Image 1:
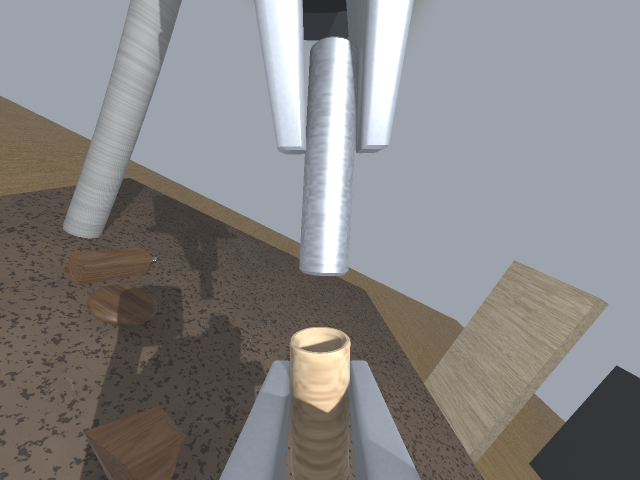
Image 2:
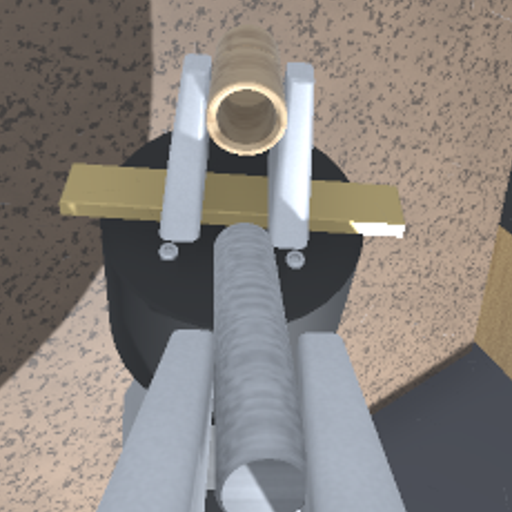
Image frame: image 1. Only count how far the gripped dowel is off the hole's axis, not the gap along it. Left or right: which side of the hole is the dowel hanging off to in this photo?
right

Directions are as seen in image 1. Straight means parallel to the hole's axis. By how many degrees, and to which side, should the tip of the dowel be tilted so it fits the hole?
3° to the right

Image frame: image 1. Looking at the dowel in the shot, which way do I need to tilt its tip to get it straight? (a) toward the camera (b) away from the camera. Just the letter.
b

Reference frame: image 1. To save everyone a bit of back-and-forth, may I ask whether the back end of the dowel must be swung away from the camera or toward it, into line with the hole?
Toward

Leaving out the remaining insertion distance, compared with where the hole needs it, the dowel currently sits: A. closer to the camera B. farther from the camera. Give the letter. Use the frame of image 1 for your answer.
A
